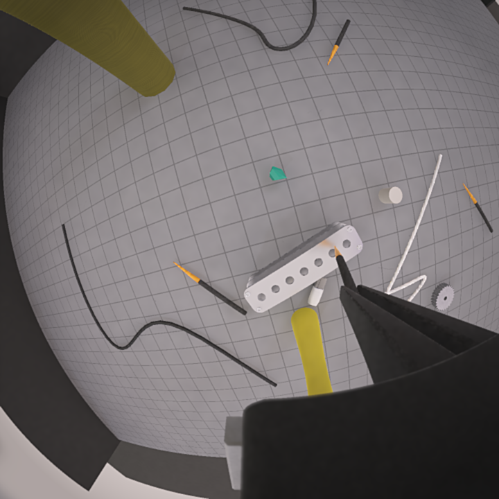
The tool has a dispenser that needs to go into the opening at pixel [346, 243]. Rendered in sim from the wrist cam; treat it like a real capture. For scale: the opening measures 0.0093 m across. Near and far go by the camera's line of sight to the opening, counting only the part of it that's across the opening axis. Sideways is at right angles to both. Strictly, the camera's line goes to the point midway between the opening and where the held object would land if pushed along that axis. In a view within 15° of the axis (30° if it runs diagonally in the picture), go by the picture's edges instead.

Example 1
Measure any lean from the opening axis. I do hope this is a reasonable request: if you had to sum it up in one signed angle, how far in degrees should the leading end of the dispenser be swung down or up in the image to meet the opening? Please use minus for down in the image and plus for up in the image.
-7°

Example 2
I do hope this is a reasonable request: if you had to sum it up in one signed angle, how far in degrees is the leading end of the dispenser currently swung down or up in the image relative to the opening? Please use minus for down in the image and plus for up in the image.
+7°

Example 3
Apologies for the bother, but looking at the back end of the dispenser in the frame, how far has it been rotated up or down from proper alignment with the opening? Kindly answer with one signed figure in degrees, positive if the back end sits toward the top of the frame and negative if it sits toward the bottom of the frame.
-7°

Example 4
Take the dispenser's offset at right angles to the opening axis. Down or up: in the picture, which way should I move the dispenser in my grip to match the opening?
up

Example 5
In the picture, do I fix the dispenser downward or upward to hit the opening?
Fix it upward in the picture.

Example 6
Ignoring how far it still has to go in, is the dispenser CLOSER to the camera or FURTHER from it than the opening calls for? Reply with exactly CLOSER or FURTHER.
CLOSER

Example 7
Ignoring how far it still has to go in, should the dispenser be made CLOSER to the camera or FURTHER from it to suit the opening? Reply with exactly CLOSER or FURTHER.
FURTHER

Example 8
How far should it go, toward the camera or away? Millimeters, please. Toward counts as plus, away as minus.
-10 mm

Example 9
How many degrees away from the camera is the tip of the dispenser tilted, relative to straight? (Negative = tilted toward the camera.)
7°

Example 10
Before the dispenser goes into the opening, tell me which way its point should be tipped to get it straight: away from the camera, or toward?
Toward

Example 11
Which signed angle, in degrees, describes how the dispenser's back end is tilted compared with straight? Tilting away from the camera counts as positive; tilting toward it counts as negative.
-7°
